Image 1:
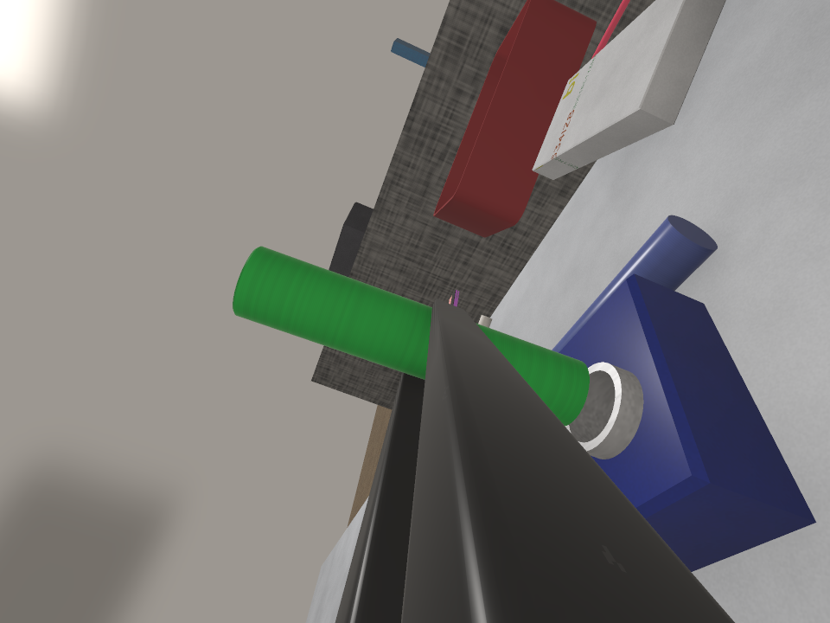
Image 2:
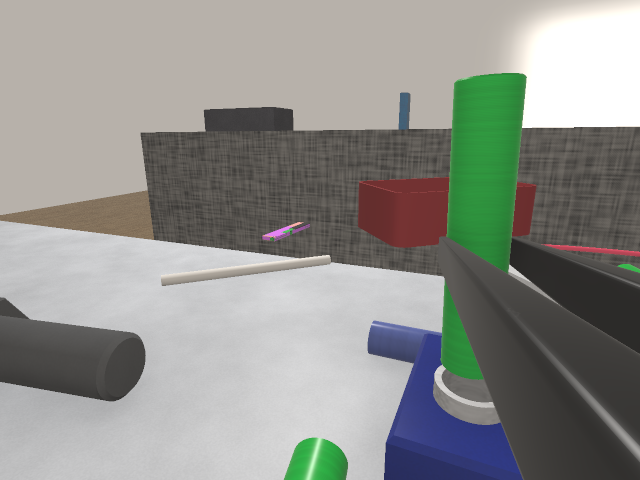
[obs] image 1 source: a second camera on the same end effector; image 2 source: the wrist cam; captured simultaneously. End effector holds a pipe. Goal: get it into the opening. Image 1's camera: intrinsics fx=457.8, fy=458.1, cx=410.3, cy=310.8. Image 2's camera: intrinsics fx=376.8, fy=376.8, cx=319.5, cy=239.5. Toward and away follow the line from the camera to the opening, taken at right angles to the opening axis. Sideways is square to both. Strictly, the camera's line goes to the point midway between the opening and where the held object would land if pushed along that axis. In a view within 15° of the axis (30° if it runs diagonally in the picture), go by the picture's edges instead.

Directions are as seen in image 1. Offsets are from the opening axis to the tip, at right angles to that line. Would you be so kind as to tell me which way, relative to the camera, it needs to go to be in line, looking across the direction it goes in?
Toward the camera

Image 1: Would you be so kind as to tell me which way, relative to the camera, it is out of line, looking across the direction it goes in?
Away from the camera

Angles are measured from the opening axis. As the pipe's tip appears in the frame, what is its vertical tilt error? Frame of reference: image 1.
Tip tilted up

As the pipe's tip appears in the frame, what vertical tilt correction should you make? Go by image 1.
Tip tilted down

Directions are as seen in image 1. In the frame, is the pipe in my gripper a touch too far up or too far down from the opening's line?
up

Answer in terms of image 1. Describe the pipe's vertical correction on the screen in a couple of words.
Move it down
